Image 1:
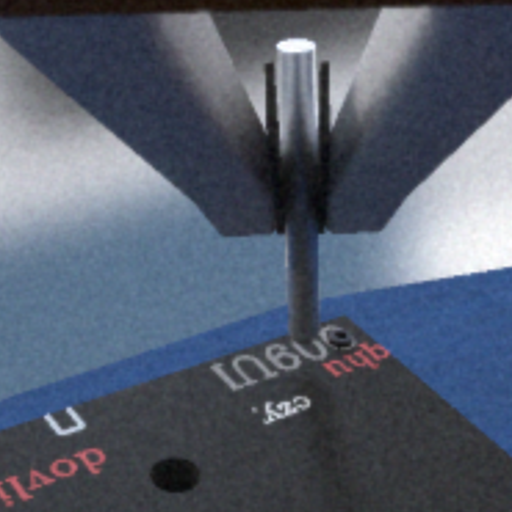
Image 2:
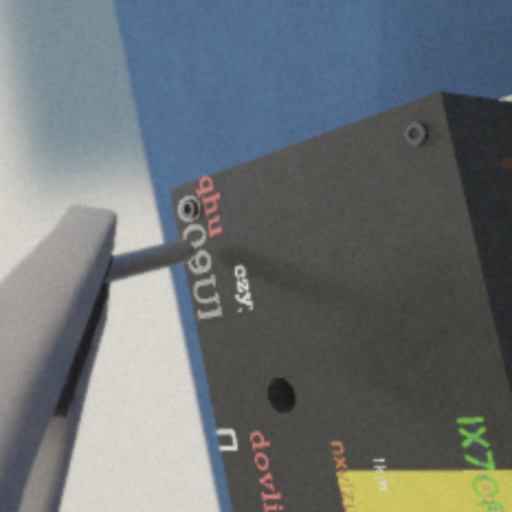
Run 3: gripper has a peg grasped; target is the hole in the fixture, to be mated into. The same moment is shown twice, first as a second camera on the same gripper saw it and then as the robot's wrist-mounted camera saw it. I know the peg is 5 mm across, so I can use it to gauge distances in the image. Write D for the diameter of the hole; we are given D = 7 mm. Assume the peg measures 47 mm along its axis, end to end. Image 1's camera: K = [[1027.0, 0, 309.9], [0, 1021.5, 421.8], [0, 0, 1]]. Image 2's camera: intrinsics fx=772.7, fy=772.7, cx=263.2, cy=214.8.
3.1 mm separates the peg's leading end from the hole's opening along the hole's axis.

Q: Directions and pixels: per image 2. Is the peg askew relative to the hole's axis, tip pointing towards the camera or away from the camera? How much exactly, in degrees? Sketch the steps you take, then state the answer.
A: Tip at (191, 248)
10 mm back along its center line: (151, 259)
If it were straight, that would be at (154, 253)
The difference has a component of 4.5 px away from the camera
At about 3.45 px/mm, that's 4.5 / 3.45 = 1.3 mm
Its tail end leans asin(1.3 / 10) = 7° that way, so its tip points towards the camera
=> Towards, 7°
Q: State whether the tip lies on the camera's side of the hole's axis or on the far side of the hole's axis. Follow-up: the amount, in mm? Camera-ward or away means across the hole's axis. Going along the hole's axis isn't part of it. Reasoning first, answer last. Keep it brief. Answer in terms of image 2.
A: Image 2: tip at (191, 248), hole at (281, 395)
Image 1: tip at (304, 341), hole at (175, 475)
Let g be the gap along the axis, d the offset away from image 2's camera, and s the offset downward in image 2
s ≈ -32.2 mm
In image 2 it looks 7.4 mm out along the axis: 0.67 g + 0.73 d + 0.12 s = 7.4
In image 1 it looks 18.9 mm across the axis (right is positive): -0.58 d - 0.81 s = 18.9
Solving: g = 3.3 mm, d = 12.4 mm
=> Far side, 12.4 mm
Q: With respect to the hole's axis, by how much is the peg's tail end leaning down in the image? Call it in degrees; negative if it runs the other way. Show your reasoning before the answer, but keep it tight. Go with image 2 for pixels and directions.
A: Tip at (191, 248)
10 mm back along its center line: (151, 259)
If it were straight, that would be at (154, 253)
The difference has a component of 4.3 px down in the image
At about 5.1 px/mm, that's 4.3 / 5.1 = 0.8 mm
Its tail end leans asin(0.8 / 10) = 5° that way, so its tip points up in the image
=> 5
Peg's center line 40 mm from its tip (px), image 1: (297, 96)
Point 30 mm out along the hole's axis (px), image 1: (186, 295)
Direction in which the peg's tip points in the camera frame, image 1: [0.02, 0.79, 0.62]
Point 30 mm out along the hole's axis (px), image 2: (165, 438)
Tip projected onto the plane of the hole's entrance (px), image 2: (201, 247)
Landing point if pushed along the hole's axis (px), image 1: (301, 357)
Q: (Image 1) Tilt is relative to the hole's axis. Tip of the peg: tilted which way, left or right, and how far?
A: 9° to the right
